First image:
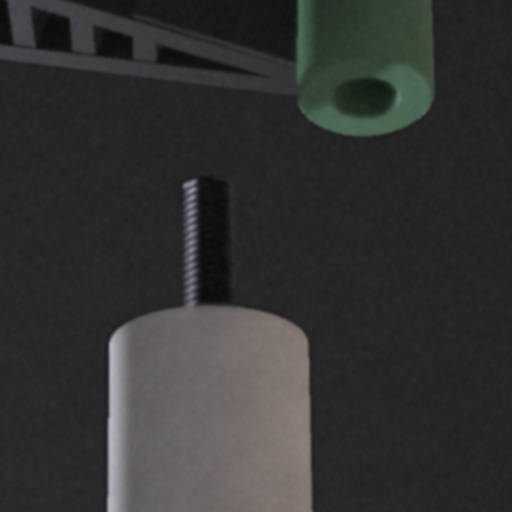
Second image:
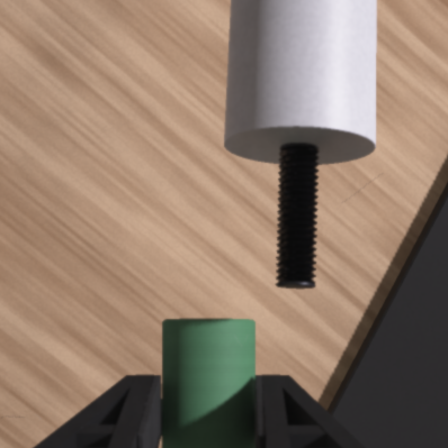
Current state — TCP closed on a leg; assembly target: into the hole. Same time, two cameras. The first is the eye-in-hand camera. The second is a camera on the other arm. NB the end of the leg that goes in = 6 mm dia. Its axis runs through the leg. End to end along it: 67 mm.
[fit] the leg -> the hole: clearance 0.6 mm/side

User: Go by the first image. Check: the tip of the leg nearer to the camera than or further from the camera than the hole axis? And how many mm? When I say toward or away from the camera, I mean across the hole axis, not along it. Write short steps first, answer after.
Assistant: The first image: leading end at (208, 186), hole at (365, 98)
The second image: leading end at (295, 286), hole at (208, 319)
Let g be the gap along the axis, d the offset away from the first image's camera, and s the offset to the right in the first image
s ≈ -17.7 mm
In the first image it looks 9.4 mm out along the axis: 0.81 g + 0.58 d + 0.04 s = 9.4
In the second image it looks 12.4 mm across the axis (right is positive): 1.0 d - 0.05 s = 12.4
Solving: g = 4.2 mm, d = 11.5 mm
So: 11.5 mm further

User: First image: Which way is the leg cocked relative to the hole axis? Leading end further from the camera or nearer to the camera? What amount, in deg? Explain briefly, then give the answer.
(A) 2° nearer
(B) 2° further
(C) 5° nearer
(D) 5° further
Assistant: If it were straight, the leg would be seen about 58° from end-on
It's seen about 60° from end-on
Its rear end leans 60 - 58 = 2° further from the camera, so its leading end points nearer to the camera
So: A

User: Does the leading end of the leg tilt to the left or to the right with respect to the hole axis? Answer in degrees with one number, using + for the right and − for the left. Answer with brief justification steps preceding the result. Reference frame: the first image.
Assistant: Leading end at (208, 186)
30 mm back along its center line: (209, 427)
If it were straight, that would be at (198, 423)
The difference has a component of 10.3 px to the right
At about 9.17 px/mm, that's 10.3 / 9.17 = 1.1 mm
Its rear end leans asin(1.1 / 30) = 2° that way, so its leading end points to the left
So: -2

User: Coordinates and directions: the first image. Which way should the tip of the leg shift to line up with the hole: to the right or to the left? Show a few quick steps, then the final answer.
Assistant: Leading end at (208, 186), hole at (365, 98)
Gap along the axis ≈ 4.3 mm
Pushed straight in, it lands at (209, 155)
Its miss has a component of 154.9 px to the left
Scale that way ≈ 8.76 px/mm
Offset = 154.9 / 8.76 = 17.7 mm
So: right
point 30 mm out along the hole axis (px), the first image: (368, 345)
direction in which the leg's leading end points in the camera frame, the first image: [-0.01, -0.94, 0.34]
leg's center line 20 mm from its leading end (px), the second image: (299, 150)
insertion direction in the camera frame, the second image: [0.00, 1.00, -0.08]
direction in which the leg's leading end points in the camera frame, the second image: [-0.04, 0.99, -0.12]
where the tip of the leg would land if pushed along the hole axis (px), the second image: (295, 316)
